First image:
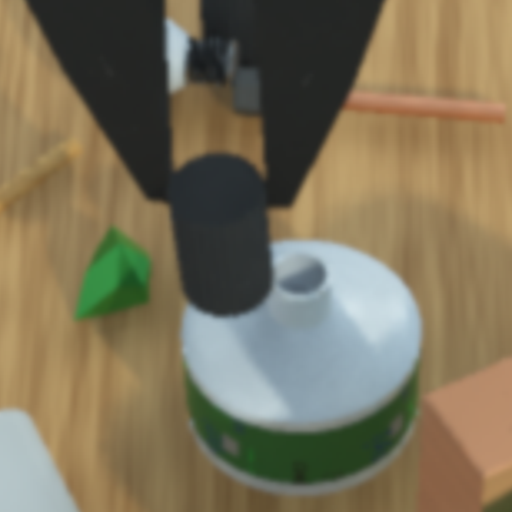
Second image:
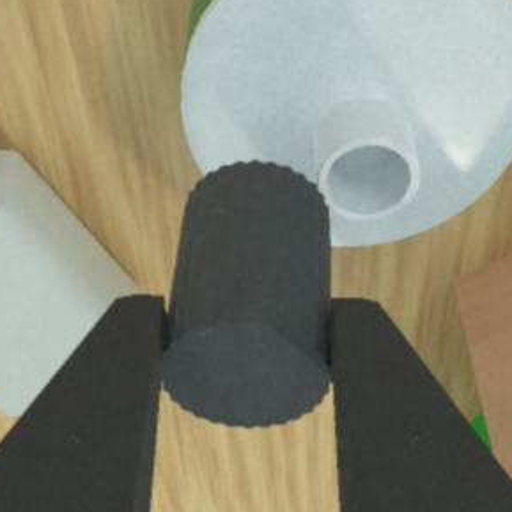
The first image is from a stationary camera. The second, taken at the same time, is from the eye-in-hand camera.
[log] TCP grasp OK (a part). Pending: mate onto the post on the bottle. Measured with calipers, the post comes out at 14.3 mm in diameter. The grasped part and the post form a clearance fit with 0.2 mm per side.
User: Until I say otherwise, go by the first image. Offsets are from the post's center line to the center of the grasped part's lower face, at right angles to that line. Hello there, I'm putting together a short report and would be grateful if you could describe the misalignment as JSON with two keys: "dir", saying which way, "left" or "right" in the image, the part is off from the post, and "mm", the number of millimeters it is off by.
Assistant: {"dir": "left", "mm": 16}
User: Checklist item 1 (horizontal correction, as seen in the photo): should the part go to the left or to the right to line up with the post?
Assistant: Right
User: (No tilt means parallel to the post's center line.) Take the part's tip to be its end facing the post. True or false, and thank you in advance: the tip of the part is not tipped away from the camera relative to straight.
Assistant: False
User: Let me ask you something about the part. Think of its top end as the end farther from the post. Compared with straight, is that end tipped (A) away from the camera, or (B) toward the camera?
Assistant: B
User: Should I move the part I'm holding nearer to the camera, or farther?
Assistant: I should move it farther.
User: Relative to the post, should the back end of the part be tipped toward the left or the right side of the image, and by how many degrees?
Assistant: Toward the right side, 3 degrees
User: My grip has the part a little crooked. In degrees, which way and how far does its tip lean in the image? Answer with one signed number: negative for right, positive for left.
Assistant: -3°
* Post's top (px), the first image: [300, 274]
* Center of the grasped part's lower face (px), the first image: [228, 281]
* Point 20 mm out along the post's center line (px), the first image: [299, 207]
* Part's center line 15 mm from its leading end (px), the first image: [221, 233]
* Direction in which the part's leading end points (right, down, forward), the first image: [0.06, 0.48, 0.88]
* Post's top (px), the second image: [368, 180]
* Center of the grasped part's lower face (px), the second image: [257, 218]
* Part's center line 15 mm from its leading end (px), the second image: [251, 296]
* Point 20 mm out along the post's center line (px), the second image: [383, 279]
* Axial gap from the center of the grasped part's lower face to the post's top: 2 mm
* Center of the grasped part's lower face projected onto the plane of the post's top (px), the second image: [257, 208]
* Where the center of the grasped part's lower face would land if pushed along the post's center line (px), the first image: [228, 288]
